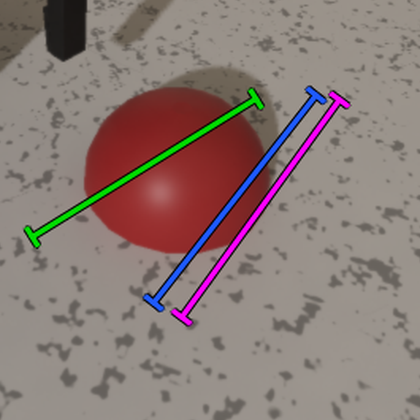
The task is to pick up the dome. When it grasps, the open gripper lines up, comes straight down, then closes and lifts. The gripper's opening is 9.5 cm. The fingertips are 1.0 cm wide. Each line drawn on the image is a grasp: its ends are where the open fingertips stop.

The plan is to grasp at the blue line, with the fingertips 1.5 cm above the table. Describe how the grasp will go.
A finger catches its edge, and pushes it aside.
